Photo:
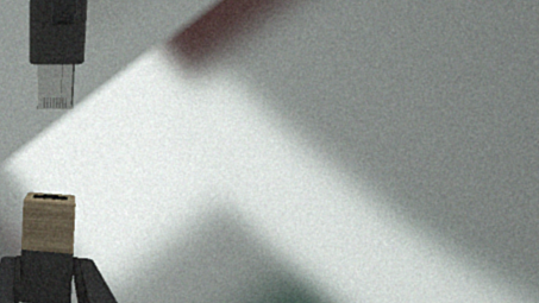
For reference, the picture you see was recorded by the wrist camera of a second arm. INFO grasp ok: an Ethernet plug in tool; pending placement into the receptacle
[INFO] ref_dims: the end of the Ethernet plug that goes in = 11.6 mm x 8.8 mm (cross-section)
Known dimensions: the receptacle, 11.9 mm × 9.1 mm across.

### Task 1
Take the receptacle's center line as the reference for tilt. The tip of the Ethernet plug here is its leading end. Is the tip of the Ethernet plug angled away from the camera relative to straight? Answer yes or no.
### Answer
yes
